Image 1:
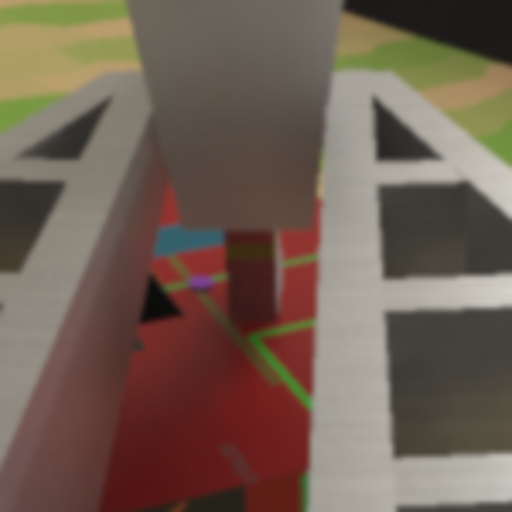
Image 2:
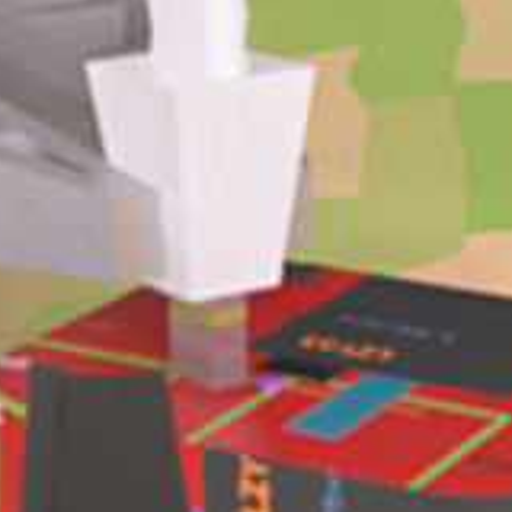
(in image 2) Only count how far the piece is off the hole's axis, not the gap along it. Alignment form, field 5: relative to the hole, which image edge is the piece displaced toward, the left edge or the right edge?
Left edge
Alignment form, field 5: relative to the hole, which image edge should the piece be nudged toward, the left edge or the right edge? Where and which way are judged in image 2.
Right edge
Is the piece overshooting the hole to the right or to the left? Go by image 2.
left
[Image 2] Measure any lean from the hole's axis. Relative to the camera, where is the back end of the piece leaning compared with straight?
Away from the camera
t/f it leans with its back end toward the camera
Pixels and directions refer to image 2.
false
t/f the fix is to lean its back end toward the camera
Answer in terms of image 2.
true
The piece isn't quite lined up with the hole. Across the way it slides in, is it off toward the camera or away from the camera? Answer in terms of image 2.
toward
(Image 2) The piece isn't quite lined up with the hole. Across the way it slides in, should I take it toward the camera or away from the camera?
away
